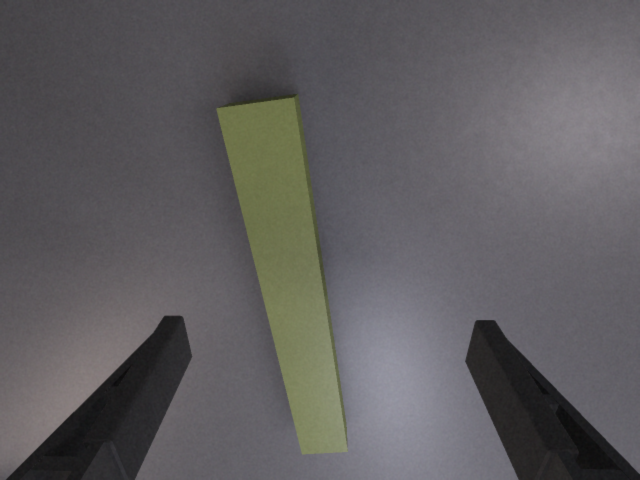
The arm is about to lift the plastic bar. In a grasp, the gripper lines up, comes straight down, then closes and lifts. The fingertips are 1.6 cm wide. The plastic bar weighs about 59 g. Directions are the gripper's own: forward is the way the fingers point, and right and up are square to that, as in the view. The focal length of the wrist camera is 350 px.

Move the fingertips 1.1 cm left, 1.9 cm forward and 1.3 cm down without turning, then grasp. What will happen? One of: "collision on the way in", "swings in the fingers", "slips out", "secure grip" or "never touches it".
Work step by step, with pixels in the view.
Open fingertips: [183, 328] and [416, 332]
Their height above the table: 2.0 cm
Way in: clear.
Between the pads: nothing. They close 0.5 cm short of it.
Answer: never touches it

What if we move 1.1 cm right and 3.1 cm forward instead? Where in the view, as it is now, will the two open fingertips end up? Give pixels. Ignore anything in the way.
[240, 285] and [469, 288]

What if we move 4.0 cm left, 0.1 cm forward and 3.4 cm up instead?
[38, 244] and [354, 247]

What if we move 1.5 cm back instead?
[170, 371] and [487, 377]
